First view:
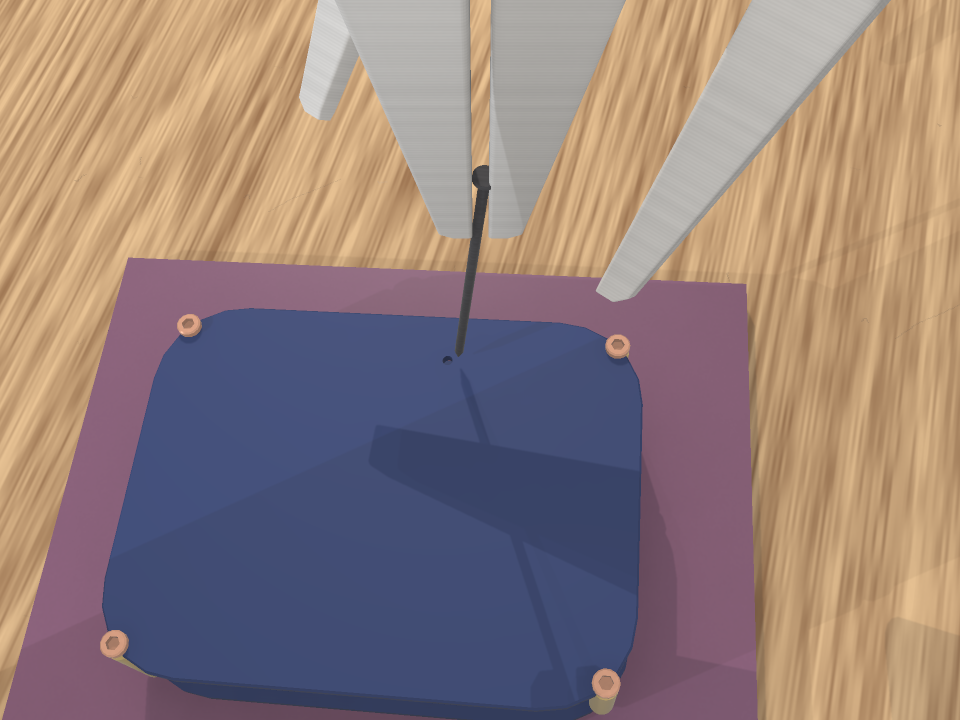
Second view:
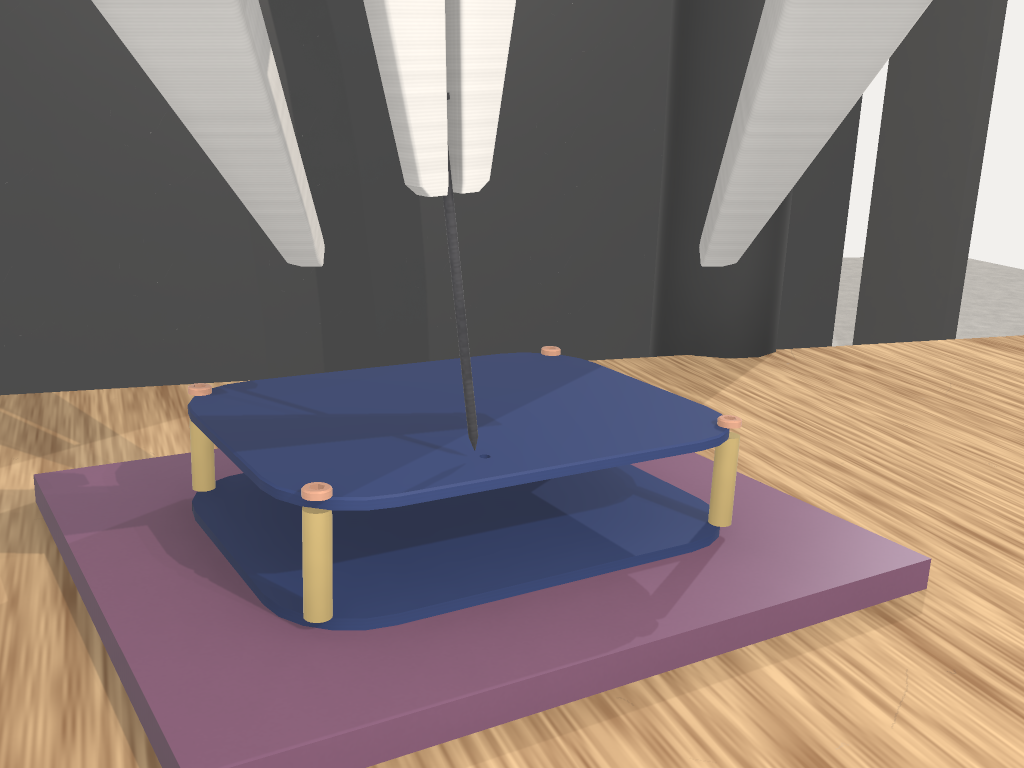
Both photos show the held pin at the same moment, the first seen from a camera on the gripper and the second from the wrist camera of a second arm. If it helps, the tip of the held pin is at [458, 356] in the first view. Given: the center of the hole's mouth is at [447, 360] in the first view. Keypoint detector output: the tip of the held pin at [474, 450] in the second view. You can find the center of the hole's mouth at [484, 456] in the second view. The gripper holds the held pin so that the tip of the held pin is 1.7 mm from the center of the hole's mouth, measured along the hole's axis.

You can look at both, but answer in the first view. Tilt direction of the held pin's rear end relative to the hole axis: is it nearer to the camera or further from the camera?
Nearer
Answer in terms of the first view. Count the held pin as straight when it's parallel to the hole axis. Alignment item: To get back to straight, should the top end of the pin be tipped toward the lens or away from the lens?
The top end should be tipped 2° away from the lens.
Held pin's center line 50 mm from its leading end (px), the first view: [477, 226]
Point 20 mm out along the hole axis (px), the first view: [437, 315]
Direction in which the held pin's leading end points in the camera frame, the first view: [-0.08, 0.43, 0.90]
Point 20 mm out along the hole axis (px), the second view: [488, 352]
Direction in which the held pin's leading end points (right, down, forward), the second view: [0.08, 0.93, 0.34]
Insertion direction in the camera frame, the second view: [-0.04, 0.96, 0.26]
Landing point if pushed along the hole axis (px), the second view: [474, 458]
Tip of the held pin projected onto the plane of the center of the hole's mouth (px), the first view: [458, 360]
